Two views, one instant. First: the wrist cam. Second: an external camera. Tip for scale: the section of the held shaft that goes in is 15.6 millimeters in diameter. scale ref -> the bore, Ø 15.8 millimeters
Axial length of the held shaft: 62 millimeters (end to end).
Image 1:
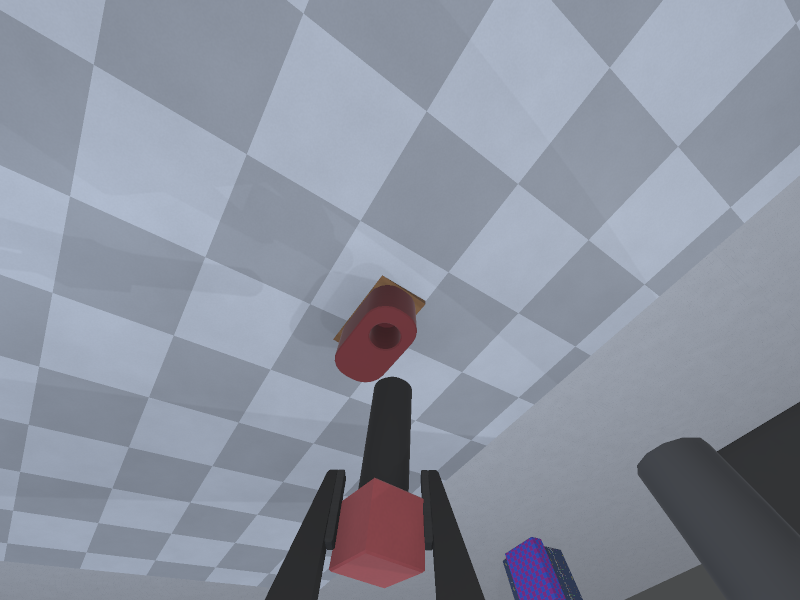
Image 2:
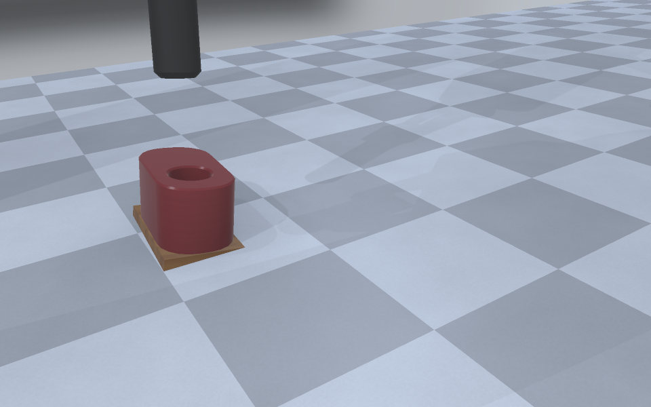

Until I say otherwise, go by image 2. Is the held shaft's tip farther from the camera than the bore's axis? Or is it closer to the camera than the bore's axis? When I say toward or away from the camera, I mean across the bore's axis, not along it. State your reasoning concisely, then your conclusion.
Image 2: leading end at (178,77), bore at (190,172)
Image 1: leading end at (393,386), bore at (384,337)
Let g be the gap along the axis, d the offset away from image 2's camera, and s the offset to the right in image 2
s ≈ -3.9 mm
In image 2 it looks 32.1 mm out along the axis: 0.94 g + 0.33 d = 32.1
In image 1 it looks 5.2 mm across the axis (right is positive): -0.73 d - 0.69 s = 5.2
Solving: g = 35.4 mm, d = -3.4 mm
Answer: Closer

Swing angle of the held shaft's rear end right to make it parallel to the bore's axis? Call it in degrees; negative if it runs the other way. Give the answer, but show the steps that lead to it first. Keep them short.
Leading end at (178,77)
20 mm back along its center line: (173,15)
If it were straight, that would be at (177,15)
The difference has a component of 4.0 px left
At about 3.19 px/mm, that's 4.0 / 3.19 = 1.3 mm
Its rear end leans asin(1.3 / 20) = 4° that way, so its leading end points right
Answer: 4

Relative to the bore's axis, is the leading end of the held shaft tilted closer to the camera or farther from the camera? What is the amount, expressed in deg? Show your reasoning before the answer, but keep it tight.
If it were straight, the held shaft would be seen about 80° from end-on
It's seen about 87° from end-on
Its rear end leans 87 - 80 = 7° farther from the camera, so its leading end points closer to the camera
Answer: 7 degrees closer

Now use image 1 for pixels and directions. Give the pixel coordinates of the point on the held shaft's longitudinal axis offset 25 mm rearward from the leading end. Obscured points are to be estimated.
(388,441)

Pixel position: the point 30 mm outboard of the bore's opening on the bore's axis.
(381,376)

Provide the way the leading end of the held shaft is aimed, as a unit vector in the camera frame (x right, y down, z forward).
[0.06, -0.56, 0.83]

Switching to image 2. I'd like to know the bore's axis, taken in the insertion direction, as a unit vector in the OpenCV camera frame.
[-0.09, 0.93, 0.37]

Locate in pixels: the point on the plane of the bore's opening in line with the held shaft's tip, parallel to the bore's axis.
(179,175)

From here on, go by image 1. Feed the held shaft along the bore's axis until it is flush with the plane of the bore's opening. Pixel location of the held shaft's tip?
(395,338)

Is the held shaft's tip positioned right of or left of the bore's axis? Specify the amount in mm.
5.2 mm right

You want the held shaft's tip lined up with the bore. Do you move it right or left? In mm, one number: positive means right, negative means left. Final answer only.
-5.2
